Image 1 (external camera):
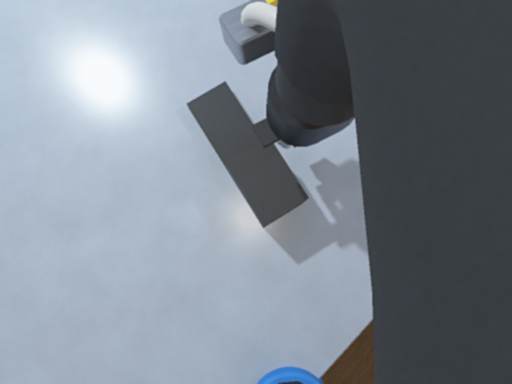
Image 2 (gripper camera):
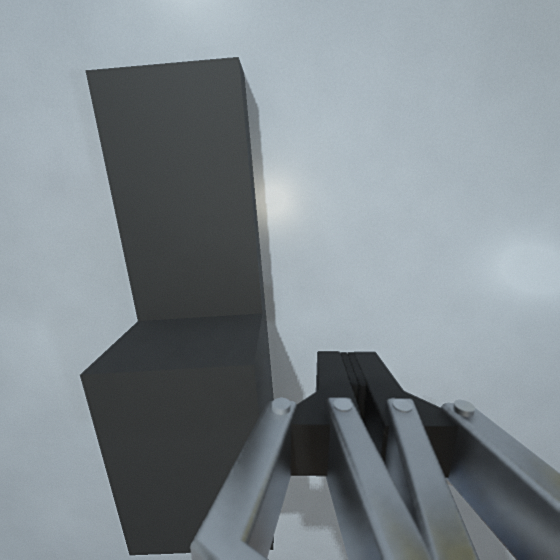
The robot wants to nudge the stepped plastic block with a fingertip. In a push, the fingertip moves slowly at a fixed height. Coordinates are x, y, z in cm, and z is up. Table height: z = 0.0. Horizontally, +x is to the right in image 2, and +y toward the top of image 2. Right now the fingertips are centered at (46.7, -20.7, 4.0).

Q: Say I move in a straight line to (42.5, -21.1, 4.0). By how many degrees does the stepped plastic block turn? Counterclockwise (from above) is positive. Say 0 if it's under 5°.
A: 0

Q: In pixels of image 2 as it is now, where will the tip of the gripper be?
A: (228, 379)

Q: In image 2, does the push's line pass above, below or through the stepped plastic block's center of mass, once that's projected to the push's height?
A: Through it

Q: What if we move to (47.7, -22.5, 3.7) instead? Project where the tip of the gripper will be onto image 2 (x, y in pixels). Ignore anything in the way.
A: (367, 407)

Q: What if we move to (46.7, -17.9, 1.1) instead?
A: (336, 271)
